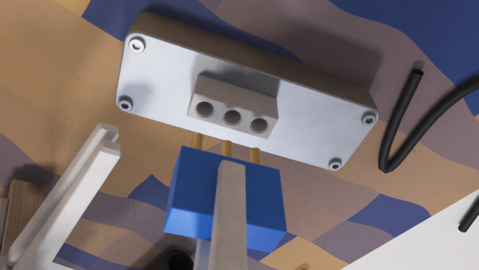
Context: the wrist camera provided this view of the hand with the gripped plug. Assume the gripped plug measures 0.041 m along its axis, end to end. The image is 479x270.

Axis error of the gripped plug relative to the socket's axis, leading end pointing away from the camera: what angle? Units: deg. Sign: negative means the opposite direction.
-1

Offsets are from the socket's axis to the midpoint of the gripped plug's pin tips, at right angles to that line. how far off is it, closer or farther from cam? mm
farther, 4 mm

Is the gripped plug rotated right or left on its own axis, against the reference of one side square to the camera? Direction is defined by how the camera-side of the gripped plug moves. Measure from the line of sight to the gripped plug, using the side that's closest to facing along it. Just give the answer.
right

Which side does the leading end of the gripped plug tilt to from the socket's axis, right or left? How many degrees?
left, 2°

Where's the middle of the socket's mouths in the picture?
[232, 117]

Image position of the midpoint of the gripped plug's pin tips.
[227, 144]

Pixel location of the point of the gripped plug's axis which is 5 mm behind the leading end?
[226, 153]

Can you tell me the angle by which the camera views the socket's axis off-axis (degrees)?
37°

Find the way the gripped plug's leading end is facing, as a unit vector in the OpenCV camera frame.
[0.00, -0.65, 0.76]

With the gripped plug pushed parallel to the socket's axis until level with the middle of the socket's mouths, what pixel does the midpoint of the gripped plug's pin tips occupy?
[228, 125]

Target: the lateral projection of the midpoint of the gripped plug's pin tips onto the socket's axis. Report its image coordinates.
[231, 136]

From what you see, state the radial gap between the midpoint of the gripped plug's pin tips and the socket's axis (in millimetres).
5 mm
